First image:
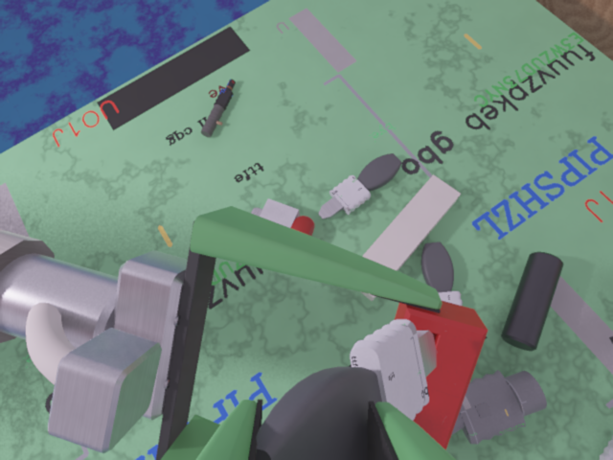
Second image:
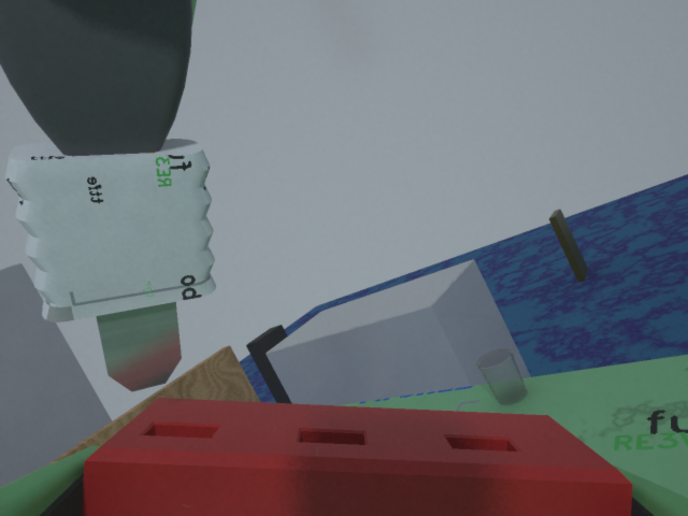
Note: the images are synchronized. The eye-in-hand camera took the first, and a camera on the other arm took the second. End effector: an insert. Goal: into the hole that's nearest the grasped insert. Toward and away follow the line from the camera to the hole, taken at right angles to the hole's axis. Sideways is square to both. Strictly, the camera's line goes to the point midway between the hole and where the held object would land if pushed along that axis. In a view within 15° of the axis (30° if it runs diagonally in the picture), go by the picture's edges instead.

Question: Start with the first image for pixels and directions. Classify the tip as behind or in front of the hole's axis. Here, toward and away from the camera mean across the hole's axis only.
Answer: In front
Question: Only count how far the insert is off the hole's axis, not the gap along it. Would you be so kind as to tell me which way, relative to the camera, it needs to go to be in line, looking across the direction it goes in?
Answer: Away from the camera
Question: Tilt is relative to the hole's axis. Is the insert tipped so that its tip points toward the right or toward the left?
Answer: Its tip points toward the right.
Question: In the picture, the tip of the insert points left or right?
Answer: right
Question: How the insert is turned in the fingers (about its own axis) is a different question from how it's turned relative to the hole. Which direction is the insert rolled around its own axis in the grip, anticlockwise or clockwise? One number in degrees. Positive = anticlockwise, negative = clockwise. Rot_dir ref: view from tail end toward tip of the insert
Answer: 16
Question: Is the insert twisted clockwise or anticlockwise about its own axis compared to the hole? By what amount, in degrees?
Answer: Anticlockwise, 28°
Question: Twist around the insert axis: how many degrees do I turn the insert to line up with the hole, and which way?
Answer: 28°, clockwise
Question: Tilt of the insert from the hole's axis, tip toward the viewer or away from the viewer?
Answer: Away
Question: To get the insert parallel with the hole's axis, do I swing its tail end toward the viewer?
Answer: No
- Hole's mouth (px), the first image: (426, 348)
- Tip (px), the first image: (431, 343)
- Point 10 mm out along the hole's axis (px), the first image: (429, 359)
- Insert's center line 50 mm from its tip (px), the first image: (371, 393)
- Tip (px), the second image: (148, 382)
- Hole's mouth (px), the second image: (181, 429)
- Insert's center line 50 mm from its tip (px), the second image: (113, 152)
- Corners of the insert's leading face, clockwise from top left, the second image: (130, 382), (163, 374), (165, 383), (131, 392)
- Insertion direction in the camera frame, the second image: [-0.05, 1.00, 0.02]
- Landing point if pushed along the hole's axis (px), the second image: (145, 430)
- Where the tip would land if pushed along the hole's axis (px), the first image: (427, 332)
